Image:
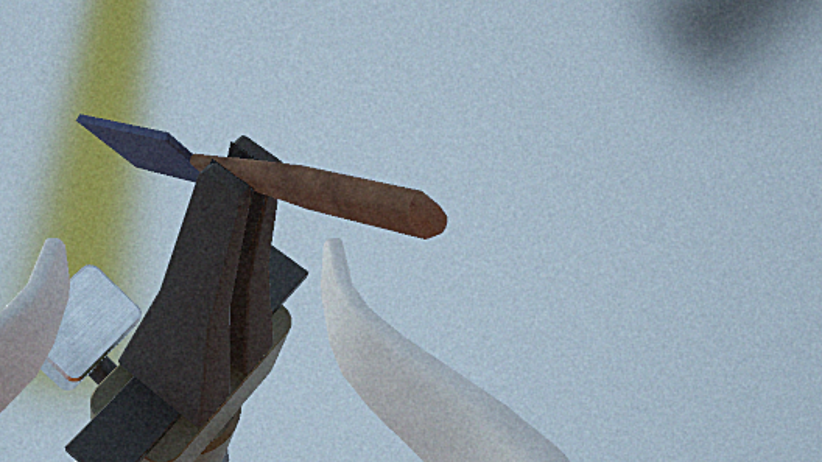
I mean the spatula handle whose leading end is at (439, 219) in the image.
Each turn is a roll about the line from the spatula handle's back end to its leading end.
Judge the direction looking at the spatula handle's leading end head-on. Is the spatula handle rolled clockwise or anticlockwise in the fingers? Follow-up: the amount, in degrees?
Anticlockwise, 27.1 degrees
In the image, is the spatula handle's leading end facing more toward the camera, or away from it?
Toward
